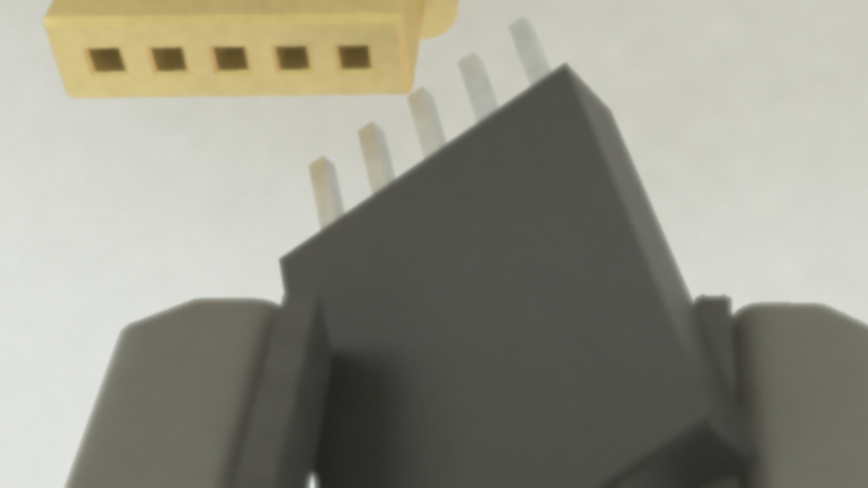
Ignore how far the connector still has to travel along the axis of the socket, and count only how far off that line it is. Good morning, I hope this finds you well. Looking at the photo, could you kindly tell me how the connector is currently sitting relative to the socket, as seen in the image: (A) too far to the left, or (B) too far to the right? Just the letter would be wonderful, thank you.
B

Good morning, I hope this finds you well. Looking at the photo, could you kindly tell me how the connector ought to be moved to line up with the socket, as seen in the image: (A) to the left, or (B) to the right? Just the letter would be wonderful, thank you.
A

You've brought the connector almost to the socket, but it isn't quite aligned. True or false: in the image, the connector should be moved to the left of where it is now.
True

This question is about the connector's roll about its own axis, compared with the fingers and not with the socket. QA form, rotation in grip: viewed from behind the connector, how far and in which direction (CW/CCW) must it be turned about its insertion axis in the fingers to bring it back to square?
31° CW

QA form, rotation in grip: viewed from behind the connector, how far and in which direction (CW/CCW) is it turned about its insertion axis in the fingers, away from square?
31° CCW

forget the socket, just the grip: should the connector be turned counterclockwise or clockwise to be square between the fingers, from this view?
clockwise

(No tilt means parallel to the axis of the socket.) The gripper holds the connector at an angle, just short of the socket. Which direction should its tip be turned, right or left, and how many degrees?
Right, 15 degrees

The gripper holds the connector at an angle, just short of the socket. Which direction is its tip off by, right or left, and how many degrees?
Left, 15 degrees

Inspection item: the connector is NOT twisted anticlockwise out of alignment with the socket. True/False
False
